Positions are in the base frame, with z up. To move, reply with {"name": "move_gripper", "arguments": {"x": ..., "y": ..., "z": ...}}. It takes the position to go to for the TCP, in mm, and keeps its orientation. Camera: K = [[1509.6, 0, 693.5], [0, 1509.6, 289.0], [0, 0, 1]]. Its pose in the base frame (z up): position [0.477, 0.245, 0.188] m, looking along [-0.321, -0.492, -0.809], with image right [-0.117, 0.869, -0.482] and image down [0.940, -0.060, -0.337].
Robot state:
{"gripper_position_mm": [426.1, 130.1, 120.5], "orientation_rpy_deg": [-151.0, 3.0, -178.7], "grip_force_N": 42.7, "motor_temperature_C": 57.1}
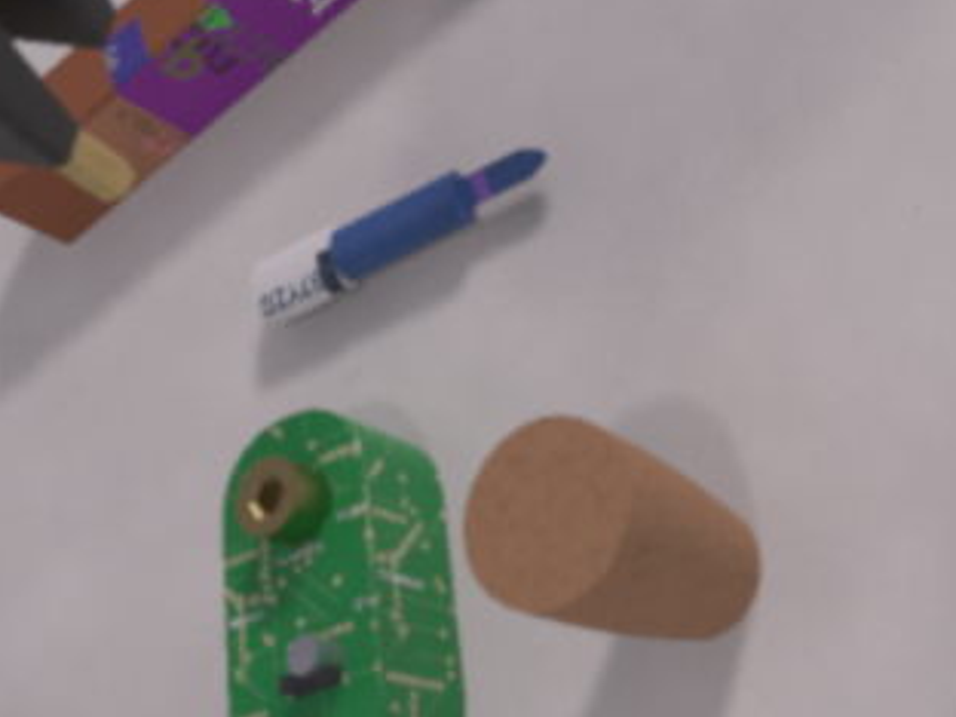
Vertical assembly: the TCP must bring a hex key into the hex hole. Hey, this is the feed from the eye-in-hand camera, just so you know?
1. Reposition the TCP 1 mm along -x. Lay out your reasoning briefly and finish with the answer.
Now at [426.1, 130.1, 120.5]
Move by [-1.0, 0.0, 0.0]
x: 426.1 - 1.0 = 425.1
y: 130.1 + 0.0 = 130.1
z: 120.5 + 0.0 = 120.5
Answer: {"name": "move_gripper", "arguments": {"x": 425.1, "y": 130.1, "z": 120.5}}
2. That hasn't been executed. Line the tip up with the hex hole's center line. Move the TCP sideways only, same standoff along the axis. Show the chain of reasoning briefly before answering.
Now at [426.1, 130.1, 120.5]
Move by [18.3, -26.1, 0.0]
x: 426.1 + 18.3 = 444.4
y: 130.1 - 26.1 = 104.0
z: 120.5 + 0.0 = 120.5
Answer: {"name": "move_gripper", "arguments": {"x": 444.4, "y": 104.0, "z": 120.5}}
